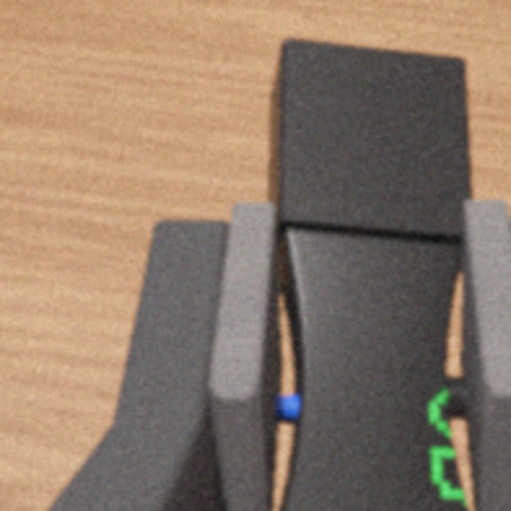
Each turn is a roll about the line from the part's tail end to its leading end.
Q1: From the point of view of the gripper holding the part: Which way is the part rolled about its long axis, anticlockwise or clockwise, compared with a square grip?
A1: Clockwise
